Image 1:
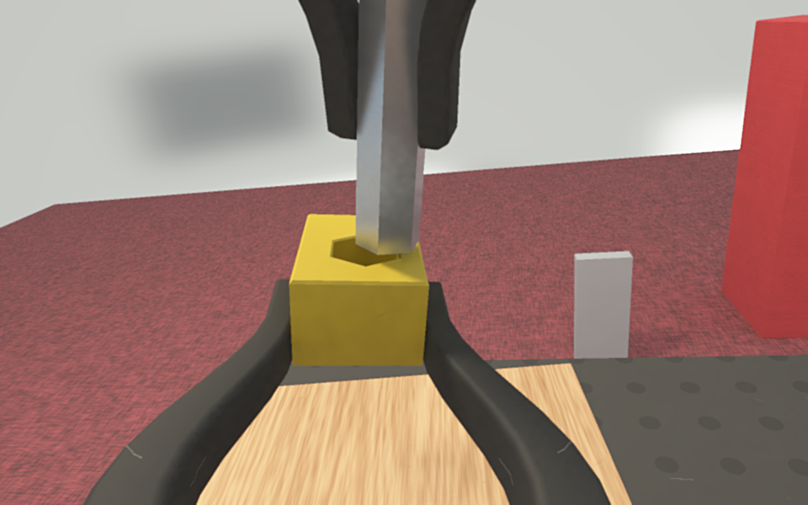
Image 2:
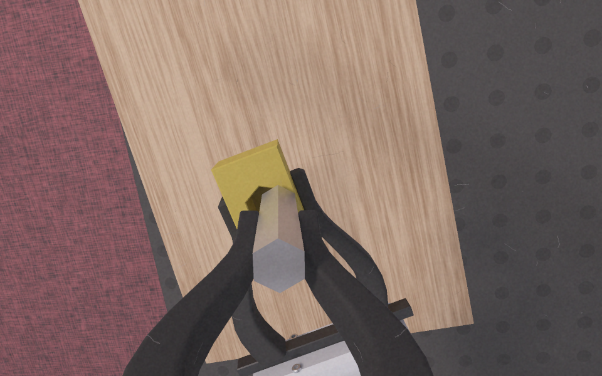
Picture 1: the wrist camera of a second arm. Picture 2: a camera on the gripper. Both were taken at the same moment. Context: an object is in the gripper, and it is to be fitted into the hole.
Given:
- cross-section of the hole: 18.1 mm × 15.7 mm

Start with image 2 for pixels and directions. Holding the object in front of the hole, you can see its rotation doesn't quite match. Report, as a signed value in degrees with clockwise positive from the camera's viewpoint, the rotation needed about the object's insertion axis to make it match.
-19 degrees
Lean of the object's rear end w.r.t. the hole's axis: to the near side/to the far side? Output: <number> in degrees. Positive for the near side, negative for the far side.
0
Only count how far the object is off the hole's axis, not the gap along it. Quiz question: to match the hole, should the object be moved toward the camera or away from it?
Away from it
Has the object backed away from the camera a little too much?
No
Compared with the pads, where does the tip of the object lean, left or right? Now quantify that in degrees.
0°
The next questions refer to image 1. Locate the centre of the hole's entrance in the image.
x=365, y=248
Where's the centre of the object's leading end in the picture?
x=387, y=241
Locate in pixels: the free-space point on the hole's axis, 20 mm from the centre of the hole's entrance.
x=367, y=167
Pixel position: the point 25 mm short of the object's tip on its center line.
x=392, y=137
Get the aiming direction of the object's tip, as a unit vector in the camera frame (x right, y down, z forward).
[-0.05, 0.91, 0.42]
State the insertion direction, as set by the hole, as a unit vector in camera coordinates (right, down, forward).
[-0.05, 0.91, 0.42]
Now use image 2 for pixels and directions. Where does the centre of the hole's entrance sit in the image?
x=267, y=206
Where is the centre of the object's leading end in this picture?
x=278, y=202
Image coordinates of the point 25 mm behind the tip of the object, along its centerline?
x=278, y=221
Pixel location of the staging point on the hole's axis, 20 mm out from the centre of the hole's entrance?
x=265, y=220
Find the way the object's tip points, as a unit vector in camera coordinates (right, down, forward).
[-0.06, -0.23, 0.97]
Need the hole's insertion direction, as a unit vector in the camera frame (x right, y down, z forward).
[-0.06, -0.23, 0.97]
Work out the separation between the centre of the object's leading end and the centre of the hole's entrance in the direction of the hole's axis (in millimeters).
2
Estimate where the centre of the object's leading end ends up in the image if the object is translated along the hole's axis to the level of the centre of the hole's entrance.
x=278, y=201
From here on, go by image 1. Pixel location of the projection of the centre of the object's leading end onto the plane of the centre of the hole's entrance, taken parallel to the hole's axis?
x=387, y=249
